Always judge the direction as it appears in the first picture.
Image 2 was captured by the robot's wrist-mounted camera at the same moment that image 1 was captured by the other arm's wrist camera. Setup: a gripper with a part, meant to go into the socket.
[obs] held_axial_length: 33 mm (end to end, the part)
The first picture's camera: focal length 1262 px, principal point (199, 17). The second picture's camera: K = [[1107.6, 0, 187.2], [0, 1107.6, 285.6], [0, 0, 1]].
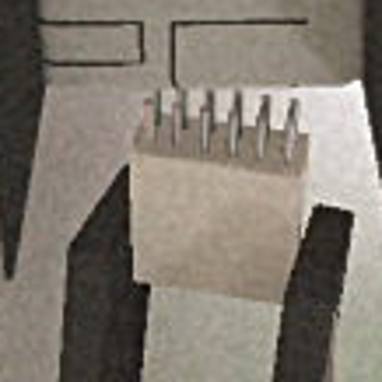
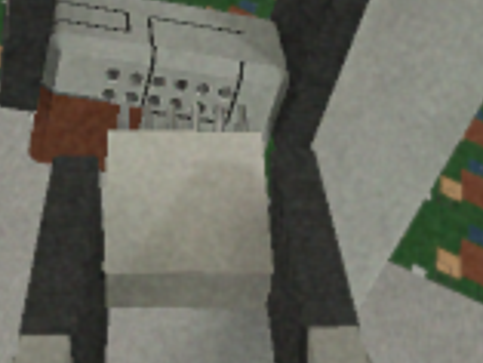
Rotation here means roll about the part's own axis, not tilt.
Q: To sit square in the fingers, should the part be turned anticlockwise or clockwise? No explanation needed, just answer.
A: clockwise
